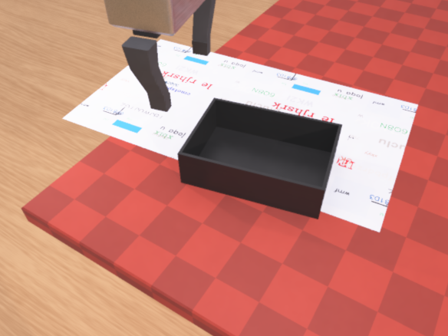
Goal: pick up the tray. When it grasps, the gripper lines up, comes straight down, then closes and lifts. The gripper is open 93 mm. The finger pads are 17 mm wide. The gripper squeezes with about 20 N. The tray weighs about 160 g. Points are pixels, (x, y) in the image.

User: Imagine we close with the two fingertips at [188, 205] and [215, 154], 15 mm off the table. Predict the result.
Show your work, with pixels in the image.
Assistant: Way in: clear.
The fingers overlap it by 36 mm from their tips.
Width at the pads: 3 mm
Once gripped, the pads press on it head-on.
Weight: about 160 g
Center of mass: [261, 157], 84 mm horizontally from the middle of where it's gripped
The pads can hold that.
Answer: It's held firmly, and lifts cleanly.
